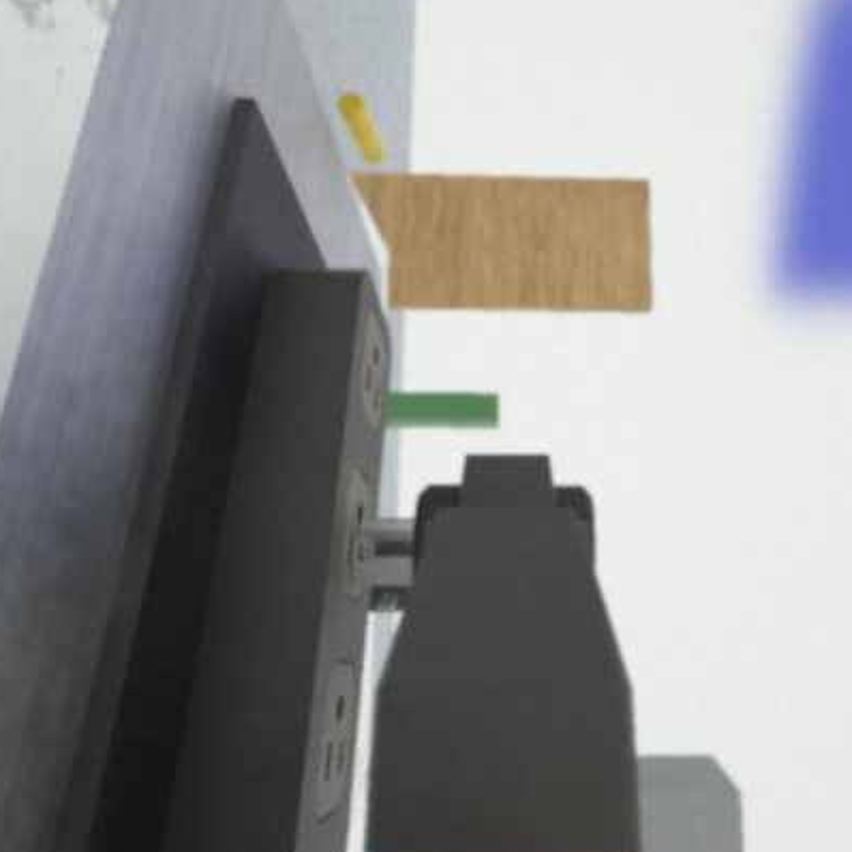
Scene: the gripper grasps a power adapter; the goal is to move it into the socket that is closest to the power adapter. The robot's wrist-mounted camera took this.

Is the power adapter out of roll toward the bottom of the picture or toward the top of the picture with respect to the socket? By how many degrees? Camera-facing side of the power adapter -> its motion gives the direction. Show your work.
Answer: Across its tip, its midline runs from (357, 582) to (359, 520)
Matched to the socket, that would run from (355, 581) to (361, 521)
So it's rolled about 15° toward the bottom of the picture
So: 15 degrees down
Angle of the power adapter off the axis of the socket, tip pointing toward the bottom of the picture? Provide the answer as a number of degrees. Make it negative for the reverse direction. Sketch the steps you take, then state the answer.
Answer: Tip at (358, 550)
50 mm back along its center line: (541, 551)
If it were straight, that would be at (541, 551)
The difference has a component of 0.0 px toward the top of the picture
At about 3.73 px/mm, that's 0.0 / 3.73 = 0.0 mm
Its back end leans asin(0.0 / 50) = 0° that way
So: 0
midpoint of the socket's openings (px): (357, 534)
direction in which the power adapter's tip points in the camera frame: [-1.00, -0.01, -0.04]
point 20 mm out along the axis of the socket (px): (431, 534)
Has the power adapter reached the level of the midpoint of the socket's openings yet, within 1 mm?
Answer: yes
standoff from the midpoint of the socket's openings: 0.2 mm
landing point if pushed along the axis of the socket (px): (357, 550)
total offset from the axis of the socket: 4.7 mm
